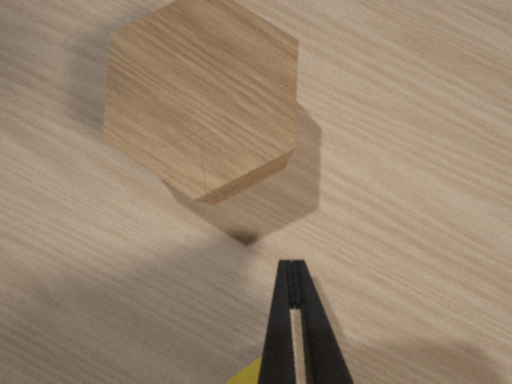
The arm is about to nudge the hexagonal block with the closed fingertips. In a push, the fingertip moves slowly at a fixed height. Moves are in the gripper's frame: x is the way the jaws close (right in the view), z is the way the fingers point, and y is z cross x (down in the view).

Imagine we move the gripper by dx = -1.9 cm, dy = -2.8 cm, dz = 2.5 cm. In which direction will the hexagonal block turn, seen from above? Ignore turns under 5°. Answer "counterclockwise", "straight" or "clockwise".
straight
